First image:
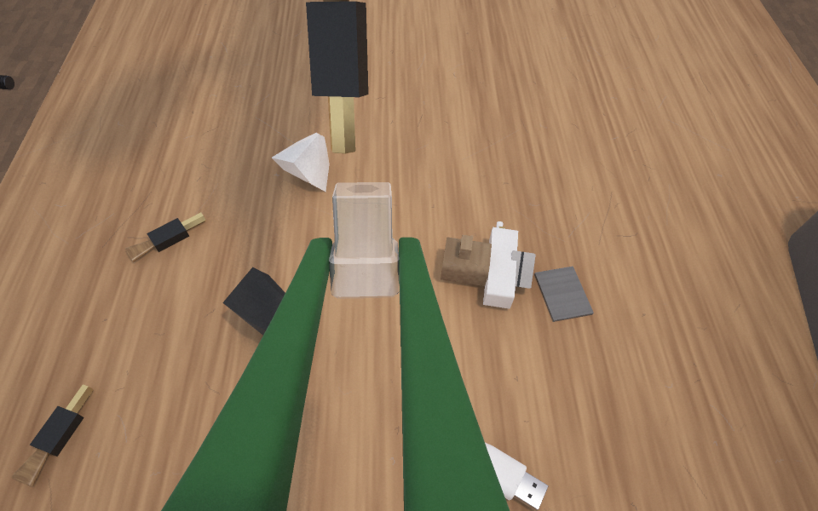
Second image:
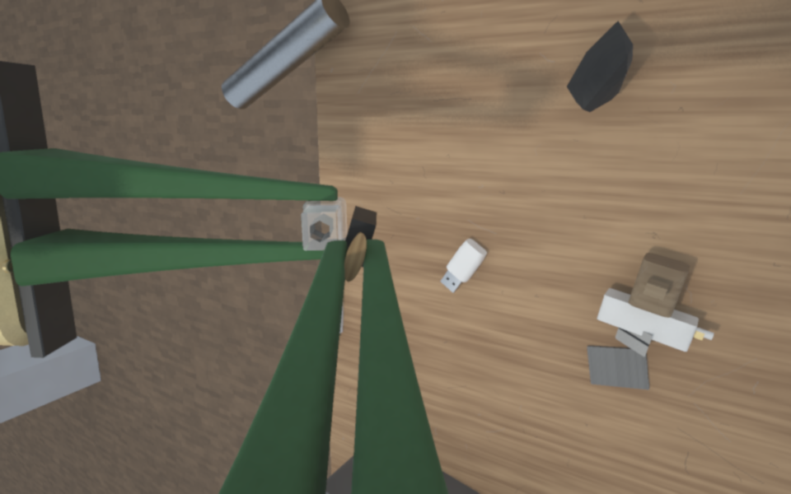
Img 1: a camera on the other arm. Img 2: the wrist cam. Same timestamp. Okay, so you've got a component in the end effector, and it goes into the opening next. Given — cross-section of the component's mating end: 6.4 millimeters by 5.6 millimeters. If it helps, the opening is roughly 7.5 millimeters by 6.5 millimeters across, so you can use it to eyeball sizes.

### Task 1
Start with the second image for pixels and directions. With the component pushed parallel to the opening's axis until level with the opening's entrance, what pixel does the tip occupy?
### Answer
(362, 215)
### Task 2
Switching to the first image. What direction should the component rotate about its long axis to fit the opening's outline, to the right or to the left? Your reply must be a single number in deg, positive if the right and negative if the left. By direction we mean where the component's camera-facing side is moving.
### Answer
18
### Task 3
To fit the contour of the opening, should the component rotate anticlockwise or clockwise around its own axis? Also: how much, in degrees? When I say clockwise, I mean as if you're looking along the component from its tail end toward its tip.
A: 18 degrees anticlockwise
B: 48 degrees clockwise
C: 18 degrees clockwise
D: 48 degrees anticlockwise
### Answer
A
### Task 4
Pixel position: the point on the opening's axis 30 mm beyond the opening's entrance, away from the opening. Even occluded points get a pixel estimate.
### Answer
(357, 43)
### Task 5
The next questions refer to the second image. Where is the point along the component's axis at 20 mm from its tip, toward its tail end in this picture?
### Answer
(359, 232)
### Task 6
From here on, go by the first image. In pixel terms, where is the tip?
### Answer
(343, 151)
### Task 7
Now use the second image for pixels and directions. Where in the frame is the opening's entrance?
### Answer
(319, 231)
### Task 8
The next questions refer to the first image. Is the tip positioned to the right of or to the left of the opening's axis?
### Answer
Left
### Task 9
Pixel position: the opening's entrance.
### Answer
(362, 188)
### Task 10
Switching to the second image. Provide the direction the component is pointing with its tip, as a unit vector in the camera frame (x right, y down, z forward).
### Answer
[-0.03, -0.24, 0.97]
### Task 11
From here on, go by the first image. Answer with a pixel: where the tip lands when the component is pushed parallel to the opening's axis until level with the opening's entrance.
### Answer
(344, 173)
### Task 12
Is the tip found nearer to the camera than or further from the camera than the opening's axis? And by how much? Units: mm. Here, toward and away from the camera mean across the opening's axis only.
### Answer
14 mm further
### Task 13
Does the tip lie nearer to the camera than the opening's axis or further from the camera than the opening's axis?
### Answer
Further
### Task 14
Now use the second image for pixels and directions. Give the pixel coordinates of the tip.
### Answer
(362, 219)
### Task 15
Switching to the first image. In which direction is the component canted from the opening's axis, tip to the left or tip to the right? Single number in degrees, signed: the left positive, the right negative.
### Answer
0
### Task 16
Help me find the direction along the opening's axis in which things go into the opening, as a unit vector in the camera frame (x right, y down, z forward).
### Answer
[0.00, 0.92, 0.38]
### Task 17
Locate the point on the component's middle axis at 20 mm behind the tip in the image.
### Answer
(339, 63)
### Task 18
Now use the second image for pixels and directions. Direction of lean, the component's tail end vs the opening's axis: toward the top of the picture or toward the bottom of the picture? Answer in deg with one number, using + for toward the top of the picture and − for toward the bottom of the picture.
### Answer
0
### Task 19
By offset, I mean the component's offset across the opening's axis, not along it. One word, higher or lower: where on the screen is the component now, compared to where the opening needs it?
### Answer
higher
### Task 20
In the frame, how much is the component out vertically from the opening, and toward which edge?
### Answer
5 mm, toward the top edge
